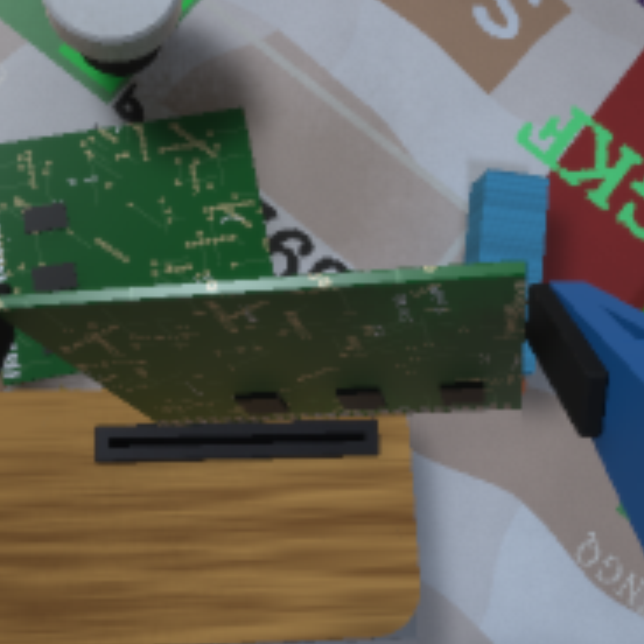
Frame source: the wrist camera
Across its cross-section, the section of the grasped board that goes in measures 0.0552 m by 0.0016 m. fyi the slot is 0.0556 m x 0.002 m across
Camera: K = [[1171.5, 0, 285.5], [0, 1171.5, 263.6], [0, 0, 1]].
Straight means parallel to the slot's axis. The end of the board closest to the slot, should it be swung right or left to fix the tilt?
It should be swung left.
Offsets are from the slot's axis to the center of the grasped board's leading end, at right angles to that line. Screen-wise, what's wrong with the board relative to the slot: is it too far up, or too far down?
It's too far down on the screen.
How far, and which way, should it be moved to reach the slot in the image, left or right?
11 mm left
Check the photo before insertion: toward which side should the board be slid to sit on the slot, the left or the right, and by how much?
The left, 11 mm
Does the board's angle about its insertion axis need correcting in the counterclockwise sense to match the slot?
Yes.
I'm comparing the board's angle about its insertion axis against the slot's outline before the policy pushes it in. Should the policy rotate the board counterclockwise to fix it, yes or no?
Yes.
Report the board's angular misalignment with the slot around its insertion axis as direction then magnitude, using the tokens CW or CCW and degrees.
CW 2
